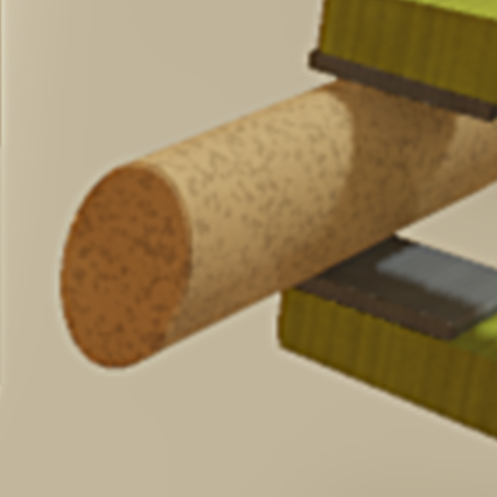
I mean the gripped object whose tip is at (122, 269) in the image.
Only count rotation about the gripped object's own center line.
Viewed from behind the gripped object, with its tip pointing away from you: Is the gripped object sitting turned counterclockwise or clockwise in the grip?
Counterclockwise
